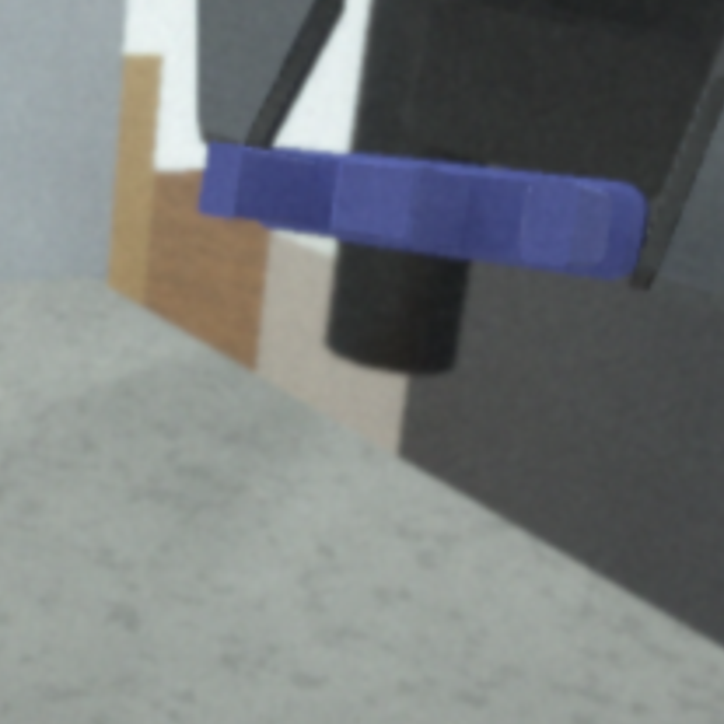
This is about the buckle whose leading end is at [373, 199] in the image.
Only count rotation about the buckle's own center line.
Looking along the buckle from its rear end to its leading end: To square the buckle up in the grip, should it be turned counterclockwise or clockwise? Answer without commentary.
Counterclockwise
